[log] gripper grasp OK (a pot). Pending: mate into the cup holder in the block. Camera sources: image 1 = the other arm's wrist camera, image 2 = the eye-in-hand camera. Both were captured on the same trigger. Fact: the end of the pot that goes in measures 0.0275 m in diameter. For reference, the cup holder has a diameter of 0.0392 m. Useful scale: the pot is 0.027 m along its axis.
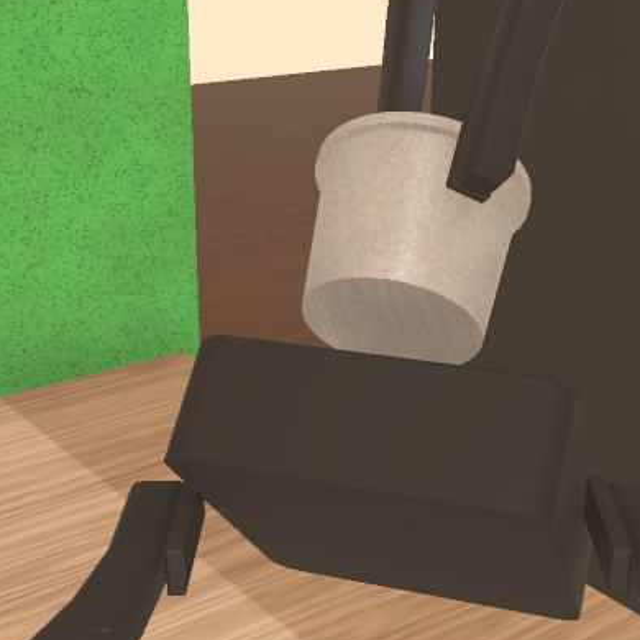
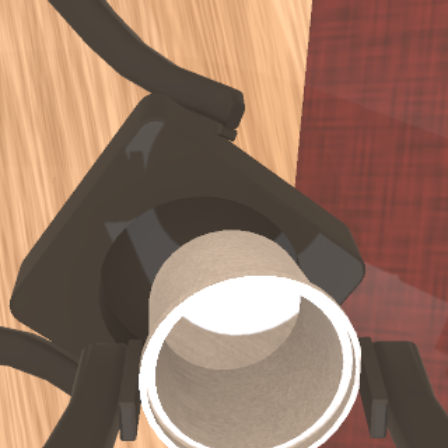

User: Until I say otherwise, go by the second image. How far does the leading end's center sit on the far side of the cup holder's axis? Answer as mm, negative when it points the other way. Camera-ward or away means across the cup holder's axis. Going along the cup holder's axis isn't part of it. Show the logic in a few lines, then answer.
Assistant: The second image: leading end at (227, 303), cup holder at (201, 293)
The first image: leading end at (391, 326), cup holder at (412, 435)
Let g be the gap along the axis, d the offset away from the second image's camera, and s the offset to the right in the second image
s ≈ 4.5 mm
In the second image it looks 2.1 mm out along the axis: 0.43 g + 0.9 d - 0.02 s = 2.1
In the first image it looks 15.1 mm out along the axis: 0.95 g - 0.14 d - 0.28 s = 15.1
Solving: g = 16.4 mm, d = -5.4 mm
So: -5.4

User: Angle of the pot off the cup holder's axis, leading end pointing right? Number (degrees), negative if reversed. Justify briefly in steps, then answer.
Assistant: Leading end at (227, 303)
20 mm back along its center line: (245, 358)
If it were straight, that would be at (234, 358)
The difference has a component of 10.8 px right
At about 6.36 px/mm, that's 10.8 / 6.36 = 1.7 mm
Its back end leans asin(1.7 / 20) = 5° that way, so its leading end points left
So: -5

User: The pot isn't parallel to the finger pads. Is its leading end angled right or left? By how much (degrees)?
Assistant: 8 degrees left

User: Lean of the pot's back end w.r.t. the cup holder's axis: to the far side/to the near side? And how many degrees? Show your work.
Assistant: If it were straight, the pot would be seen about 26° from end-on
It's seen about 27° from end-on
Its back end leans 27 - 26 = 1° to the far side, so its leading end points to the near side
So: 1 degree to the far side

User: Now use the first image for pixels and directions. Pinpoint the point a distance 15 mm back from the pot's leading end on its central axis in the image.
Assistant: (410, 242)

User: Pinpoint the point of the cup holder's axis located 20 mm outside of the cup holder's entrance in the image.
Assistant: (442, 311)

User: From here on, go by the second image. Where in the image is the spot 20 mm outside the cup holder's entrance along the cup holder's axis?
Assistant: (205, 342)

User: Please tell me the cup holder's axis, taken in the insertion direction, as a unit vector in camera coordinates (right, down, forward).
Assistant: [-0.07, -0.42, 0.90]

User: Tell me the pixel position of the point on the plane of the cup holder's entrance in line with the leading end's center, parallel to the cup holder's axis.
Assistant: (222, 265)

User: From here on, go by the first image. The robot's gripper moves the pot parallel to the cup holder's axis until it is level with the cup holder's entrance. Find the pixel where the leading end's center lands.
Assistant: (366, 428)
